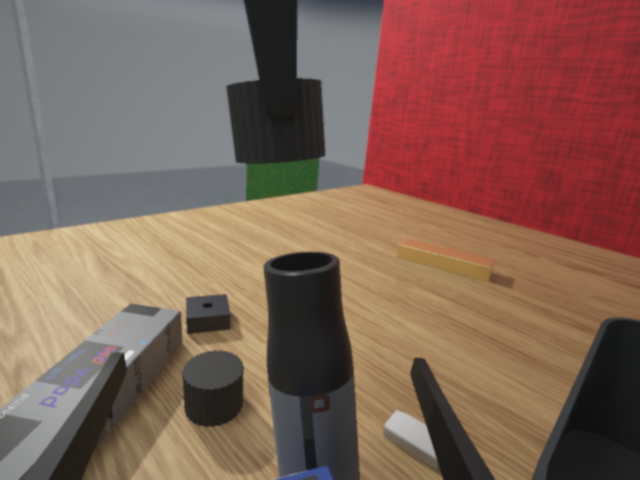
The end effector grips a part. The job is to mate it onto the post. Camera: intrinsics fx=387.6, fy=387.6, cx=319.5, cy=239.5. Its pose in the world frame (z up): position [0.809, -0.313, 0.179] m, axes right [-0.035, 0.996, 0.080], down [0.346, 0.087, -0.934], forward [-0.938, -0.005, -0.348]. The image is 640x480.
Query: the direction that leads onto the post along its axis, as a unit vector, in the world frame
[0.11, 0.15, -0.98]
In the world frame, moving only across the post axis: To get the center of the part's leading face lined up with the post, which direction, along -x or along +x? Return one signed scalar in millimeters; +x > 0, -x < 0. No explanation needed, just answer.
15
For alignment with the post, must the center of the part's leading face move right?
Yes
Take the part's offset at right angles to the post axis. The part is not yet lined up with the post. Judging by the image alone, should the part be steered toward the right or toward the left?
Toward the right
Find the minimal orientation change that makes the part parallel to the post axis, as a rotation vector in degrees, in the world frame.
[1, -4, 0]
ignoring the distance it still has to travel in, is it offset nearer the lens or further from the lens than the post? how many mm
further from the lens, 16 mm
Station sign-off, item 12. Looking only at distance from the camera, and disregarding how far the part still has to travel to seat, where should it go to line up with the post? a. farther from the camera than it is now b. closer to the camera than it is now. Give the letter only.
b
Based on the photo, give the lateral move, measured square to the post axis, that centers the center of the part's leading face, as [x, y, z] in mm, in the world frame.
[14.9, 5.8, 2.6]
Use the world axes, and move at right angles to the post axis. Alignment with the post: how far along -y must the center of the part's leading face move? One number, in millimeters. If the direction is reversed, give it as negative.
-6
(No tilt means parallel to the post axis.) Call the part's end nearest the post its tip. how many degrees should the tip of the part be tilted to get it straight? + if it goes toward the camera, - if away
+3.7°
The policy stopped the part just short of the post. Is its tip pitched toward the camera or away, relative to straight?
Its tip is pitched away from the camera.
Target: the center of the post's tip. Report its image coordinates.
(301, 261)
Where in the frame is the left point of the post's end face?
(264, 264)
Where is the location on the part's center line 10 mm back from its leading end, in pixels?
(278, 131)
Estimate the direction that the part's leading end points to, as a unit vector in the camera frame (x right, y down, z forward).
[0.06, 0.95, 0.30]
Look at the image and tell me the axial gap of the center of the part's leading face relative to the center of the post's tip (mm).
37 mm
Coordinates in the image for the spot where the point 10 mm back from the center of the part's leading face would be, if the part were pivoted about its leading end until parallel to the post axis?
(278, 131)
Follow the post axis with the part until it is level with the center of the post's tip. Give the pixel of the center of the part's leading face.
(289, 251)
